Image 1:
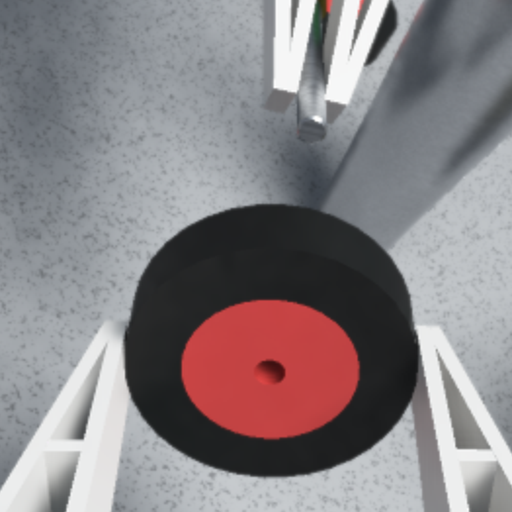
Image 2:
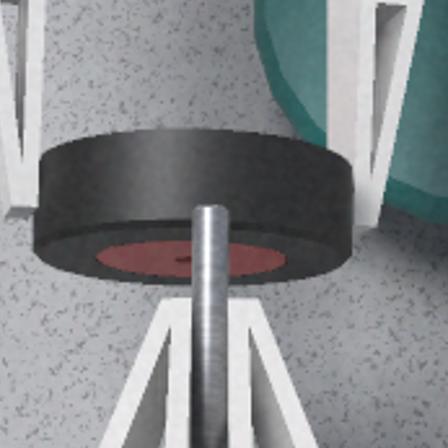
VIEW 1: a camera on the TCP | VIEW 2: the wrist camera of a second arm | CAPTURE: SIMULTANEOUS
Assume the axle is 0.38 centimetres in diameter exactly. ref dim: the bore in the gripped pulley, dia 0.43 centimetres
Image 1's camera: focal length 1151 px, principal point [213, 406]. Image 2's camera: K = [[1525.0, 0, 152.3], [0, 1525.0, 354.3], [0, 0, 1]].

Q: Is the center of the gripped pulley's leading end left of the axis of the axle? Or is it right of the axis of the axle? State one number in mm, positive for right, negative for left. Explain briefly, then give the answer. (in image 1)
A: Leading end at [271, 322], axle at [311, 131]
Gap along the axis ≈ 0.3 mm
Pushed straight on, it lands at [271, 320]
Its miss has a component of 40.1 px left
Scale that way ≈ 7.54 px/mm
Offset = 40.1 / 7.54 = 5.3 mm
Final answer: -5.3
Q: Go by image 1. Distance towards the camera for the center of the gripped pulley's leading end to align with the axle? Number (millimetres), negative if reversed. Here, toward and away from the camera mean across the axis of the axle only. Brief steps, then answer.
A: Image 1: leading end at [271, 322], axle at [311, 131]
Image 2: leading end at [191, 260], axle at [210, 208]
Let g be the gap along the axis, d the offset away from image 1's camera, and s the offset to the right in image 1
s ≈ -5.3 mm
In image 1 it looks 25.9 mm out along the axis: 0.47 g + 0.88 d + 0.03 s = 25.9
In image 2 it looks -6.4 mm out along the axis: 0.97 g - 0.22 d + 0.06 s = -6.4
Solving: g = 0.4 mm, d = 29.4 mm
Final answer: 29.4
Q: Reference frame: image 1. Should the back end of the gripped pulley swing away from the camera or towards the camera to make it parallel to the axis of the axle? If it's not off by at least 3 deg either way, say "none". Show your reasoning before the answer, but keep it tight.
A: If it were straight, the gripped pulley would be seen about 37° from end-on
It's seen about 37° from end-on
Its back end leans 37 - 37 = 0°
Final answer: none
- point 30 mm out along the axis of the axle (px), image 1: [315, 269]
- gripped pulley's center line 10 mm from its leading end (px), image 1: [269, 367]
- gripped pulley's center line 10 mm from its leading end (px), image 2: [192, 180]
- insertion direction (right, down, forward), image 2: [-0.01, 0.99, -0.13]
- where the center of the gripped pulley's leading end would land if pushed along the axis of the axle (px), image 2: [191, 262]
